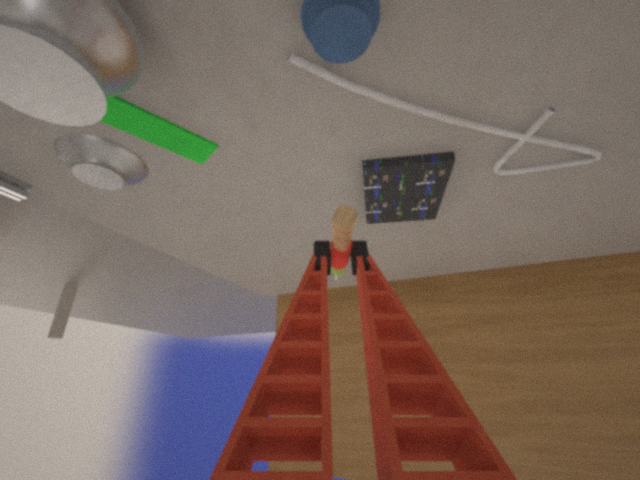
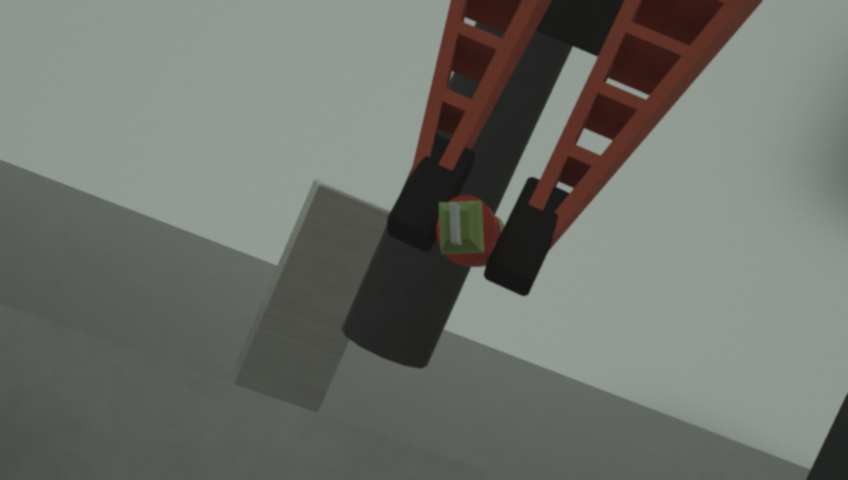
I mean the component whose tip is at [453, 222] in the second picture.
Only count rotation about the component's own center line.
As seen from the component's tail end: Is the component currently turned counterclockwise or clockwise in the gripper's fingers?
clockwise
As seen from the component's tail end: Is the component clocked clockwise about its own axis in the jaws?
yes
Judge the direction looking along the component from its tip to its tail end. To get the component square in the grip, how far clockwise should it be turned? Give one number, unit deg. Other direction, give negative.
26.8
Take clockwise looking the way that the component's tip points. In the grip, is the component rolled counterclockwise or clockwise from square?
clockwise
